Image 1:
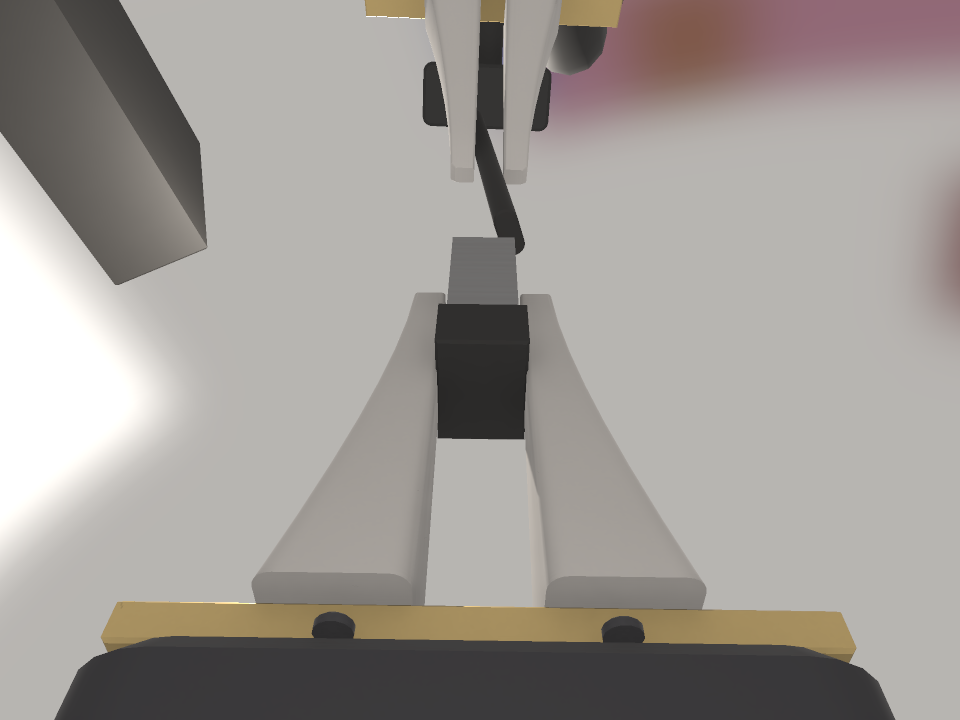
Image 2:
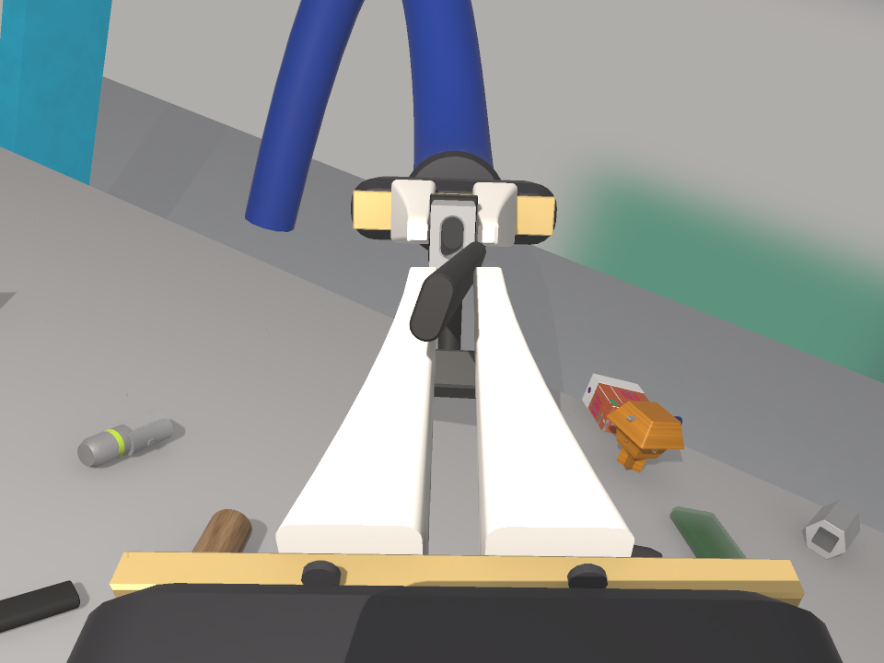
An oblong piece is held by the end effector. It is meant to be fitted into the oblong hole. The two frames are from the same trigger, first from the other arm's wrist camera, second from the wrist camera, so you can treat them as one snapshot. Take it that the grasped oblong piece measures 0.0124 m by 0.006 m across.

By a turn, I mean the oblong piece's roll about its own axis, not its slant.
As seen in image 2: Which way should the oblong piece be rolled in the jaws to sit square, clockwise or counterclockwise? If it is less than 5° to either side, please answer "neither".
Counterclockwise

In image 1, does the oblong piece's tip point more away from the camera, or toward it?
Toward
